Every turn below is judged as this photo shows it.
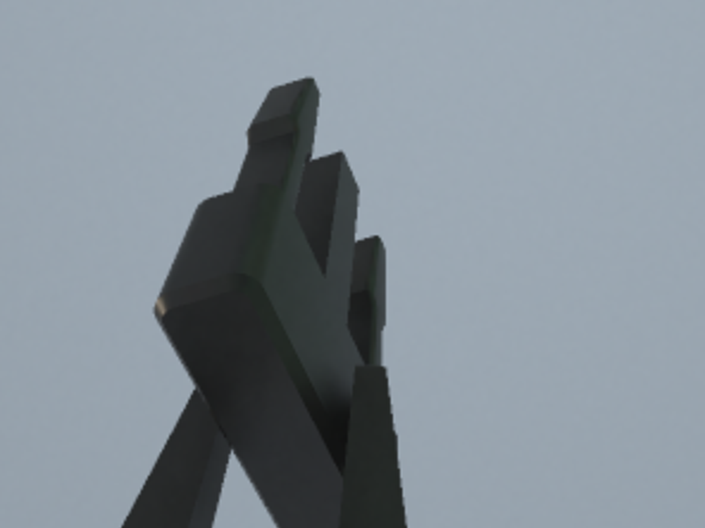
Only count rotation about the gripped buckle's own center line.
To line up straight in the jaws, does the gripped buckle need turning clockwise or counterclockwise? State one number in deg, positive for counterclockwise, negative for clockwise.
-18

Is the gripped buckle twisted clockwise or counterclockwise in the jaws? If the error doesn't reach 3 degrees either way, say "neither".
counterclockwise
